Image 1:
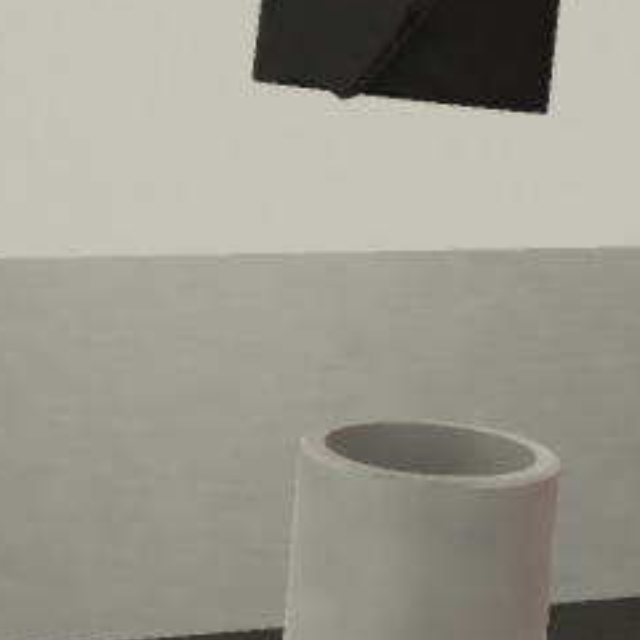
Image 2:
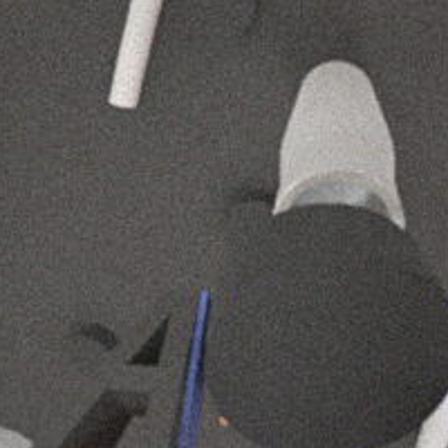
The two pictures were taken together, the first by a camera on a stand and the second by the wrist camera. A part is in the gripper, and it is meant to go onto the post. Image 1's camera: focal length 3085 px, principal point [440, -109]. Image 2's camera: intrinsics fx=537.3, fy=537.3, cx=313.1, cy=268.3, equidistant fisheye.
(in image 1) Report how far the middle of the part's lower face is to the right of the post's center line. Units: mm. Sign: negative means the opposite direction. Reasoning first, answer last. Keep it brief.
Leading end at [399, 97], post at [430, 448]
Gap along the axis ≈ 35.1 mm
Pushed straight on, it lands at [370, 445]
Its miss has a component of 60.7 px left
Scale that way ≈ 9.96 px/mm
Offset = 60.7 / 9.96 = 6.1 mm
Final answer: -6.1
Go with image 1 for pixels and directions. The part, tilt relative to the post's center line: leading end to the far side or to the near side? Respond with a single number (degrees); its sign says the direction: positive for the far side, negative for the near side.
-8
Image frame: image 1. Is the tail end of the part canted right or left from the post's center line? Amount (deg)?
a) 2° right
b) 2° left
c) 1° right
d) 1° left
a
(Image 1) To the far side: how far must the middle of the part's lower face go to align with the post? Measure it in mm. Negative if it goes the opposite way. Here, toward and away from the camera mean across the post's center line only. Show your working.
Image 1: leading end at [399, 97], post at [430, 448]
Image 2: leading end at [323, 305], post at [338, 231]
Let g be the gap along the axis, d the offset away from image 1's camera, and s the offset to the right in image 1
s ≈ -6.1 mm
In image 1 it looks 34.0 mm out along the axis: 0.97 g + 0.23 d = 34.0
In image 2 it looks -2.0 mm across the axis (right is positive): 0.97 d + 0.23 s = -2.0
Solving: g = 35.2 mm, d = -0.6 mm
Final answer: 0.6
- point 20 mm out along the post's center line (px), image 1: [447, 251]
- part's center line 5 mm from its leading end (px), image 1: [404, 47]
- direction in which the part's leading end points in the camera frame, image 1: [-0.11, 0.99, -0.08]
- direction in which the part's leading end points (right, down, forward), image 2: [-0.10, -0.48, 0.87]
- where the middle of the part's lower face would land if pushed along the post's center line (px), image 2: [327, 204]
